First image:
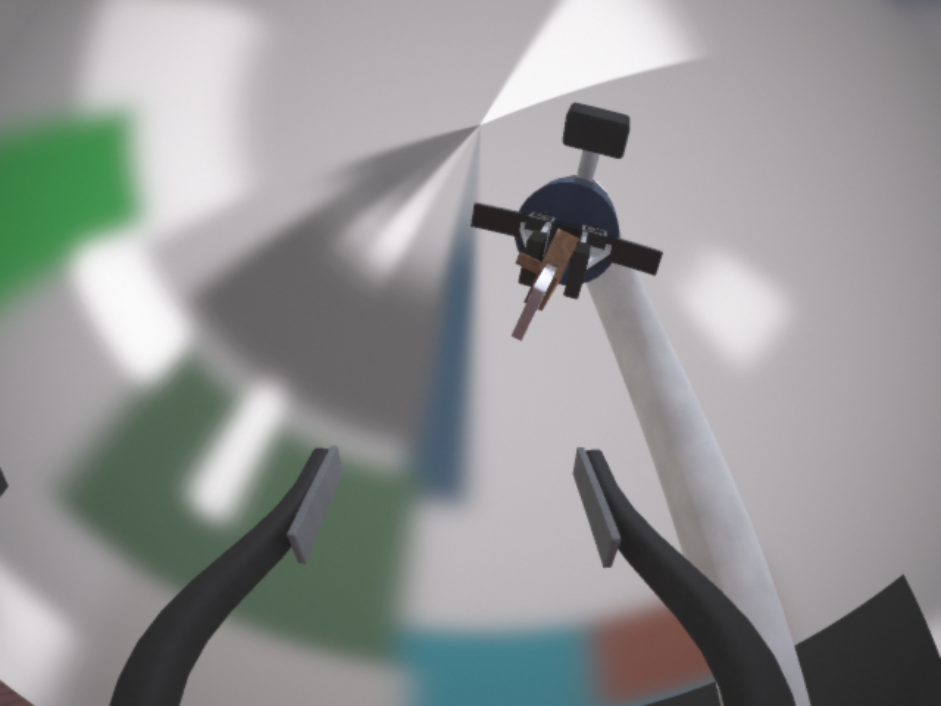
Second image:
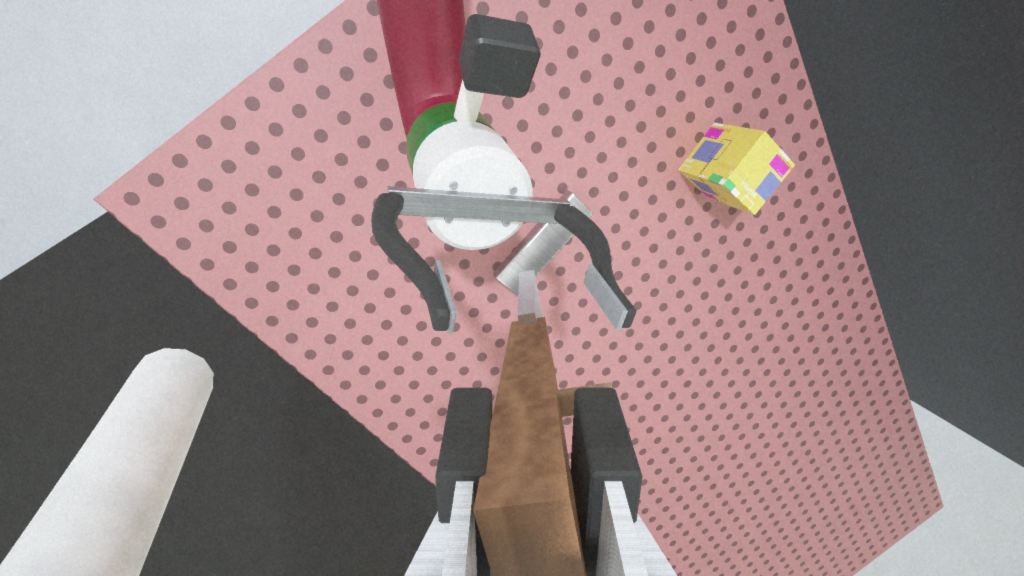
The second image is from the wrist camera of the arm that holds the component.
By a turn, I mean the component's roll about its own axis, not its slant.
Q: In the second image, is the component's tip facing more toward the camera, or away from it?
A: Away
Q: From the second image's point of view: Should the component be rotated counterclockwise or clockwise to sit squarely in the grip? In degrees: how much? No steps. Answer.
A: 11° clockwise
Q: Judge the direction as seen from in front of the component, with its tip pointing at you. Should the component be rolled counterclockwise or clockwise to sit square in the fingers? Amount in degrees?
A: 11° counterclockwise
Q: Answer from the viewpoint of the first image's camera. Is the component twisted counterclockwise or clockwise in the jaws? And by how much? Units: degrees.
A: 11° clockwise
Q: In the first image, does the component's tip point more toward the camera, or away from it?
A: Toward
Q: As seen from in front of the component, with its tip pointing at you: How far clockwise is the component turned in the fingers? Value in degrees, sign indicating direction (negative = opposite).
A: 11
